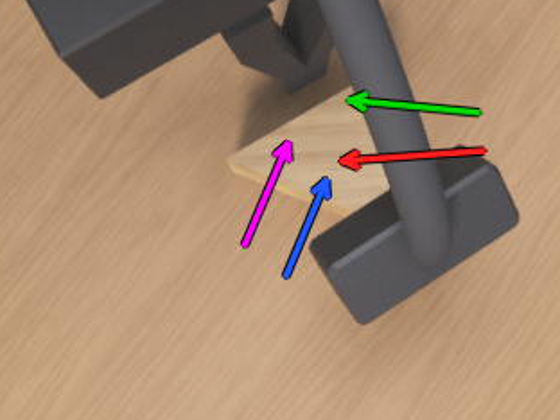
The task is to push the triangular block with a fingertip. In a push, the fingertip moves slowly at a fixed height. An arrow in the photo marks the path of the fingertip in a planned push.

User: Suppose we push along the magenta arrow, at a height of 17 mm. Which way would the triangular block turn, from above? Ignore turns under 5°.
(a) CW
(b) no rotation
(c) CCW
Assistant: a

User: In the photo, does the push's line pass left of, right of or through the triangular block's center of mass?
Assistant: Left of it

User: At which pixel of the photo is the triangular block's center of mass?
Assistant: [334, 158]
